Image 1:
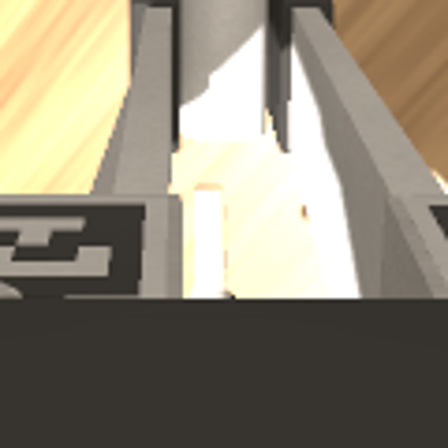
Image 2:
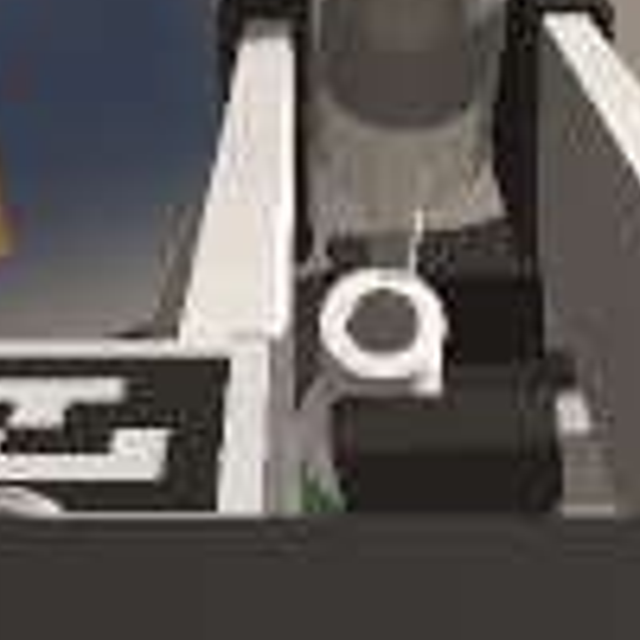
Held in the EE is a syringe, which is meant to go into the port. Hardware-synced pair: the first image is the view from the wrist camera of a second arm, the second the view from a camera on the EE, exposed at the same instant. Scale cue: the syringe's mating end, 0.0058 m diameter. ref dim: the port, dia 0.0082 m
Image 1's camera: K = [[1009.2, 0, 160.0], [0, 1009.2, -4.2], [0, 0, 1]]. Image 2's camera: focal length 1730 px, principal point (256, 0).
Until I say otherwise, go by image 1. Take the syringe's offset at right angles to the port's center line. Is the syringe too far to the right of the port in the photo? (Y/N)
N
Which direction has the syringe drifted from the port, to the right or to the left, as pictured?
It has drifted to the left.
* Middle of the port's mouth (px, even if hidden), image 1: (223, 130)
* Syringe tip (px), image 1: (209, 187)
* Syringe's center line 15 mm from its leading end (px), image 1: (210, 278)
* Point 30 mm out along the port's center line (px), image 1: (222, 313)
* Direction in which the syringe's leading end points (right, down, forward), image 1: [-0.02, -0.99, -0.14]
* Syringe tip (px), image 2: (392, 263)
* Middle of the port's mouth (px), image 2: (382, 322)
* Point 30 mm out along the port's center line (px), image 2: (389, 170)
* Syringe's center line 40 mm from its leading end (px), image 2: (404, 38)
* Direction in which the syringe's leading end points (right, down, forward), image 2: [0.04, 0.61, 0.79]
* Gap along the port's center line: 9 mm
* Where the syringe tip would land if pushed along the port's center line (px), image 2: (390, 304)
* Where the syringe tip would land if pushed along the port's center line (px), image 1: (209, 132)
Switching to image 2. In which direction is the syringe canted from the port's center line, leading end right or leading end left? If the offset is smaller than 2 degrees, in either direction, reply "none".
none
